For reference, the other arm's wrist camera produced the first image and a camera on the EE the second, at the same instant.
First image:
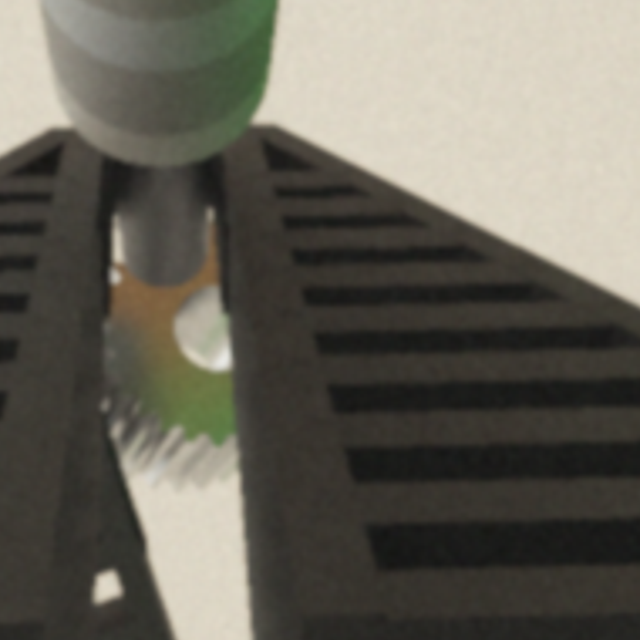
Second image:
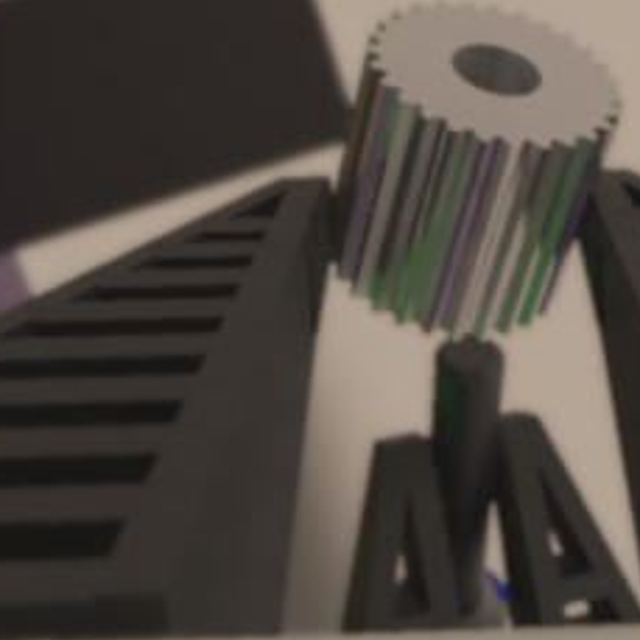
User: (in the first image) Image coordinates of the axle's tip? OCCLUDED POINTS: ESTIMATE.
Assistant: (164, 248)
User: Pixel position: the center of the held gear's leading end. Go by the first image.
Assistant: (217, 327)
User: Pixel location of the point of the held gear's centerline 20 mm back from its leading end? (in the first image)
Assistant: (181, 378)
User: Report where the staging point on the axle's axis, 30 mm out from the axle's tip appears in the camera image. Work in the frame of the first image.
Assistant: (166, 328)
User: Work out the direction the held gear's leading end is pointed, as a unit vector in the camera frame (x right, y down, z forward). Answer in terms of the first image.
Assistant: [0.18, -0.34, -0.92]
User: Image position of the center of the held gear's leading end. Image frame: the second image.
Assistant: (442, 258)
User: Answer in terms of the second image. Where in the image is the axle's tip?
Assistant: (470, 351)
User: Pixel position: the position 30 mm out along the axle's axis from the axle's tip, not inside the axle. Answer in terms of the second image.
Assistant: (487, 129)
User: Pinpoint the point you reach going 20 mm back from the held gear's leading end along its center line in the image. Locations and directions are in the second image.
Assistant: (489, 94)
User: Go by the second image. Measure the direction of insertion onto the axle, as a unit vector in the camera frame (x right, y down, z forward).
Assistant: [-0.07, 0.78, 0.62]
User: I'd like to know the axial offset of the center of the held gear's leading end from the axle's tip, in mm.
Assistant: 17.2 mm
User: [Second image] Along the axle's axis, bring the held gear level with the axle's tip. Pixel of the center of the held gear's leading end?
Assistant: (435, 380)
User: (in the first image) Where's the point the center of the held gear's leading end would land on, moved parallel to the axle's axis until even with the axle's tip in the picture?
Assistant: (221, 281)
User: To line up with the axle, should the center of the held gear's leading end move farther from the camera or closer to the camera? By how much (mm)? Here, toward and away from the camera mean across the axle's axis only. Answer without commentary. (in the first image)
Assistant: farther, 2.9 mm
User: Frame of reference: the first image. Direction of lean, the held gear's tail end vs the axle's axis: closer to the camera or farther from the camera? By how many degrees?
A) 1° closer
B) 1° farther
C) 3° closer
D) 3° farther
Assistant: C
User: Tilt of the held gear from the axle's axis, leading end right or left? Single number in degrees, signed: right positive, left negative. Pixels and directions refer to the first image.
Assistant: 10
